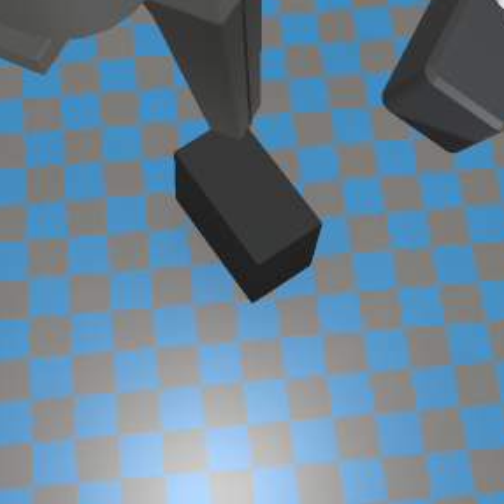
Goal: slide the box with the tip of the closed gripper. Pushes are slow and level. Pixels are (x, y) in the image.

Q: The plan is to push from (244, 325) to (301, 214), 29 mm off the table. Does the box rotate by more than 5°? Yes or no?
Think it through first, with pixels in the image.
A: In the image, it goes mostly up.
The center of mass is at (244, 210).
The push's line passes right of the center of mass.
Pushing up, right of the center of mass, turns it counterclockwise.
Answer: Yes
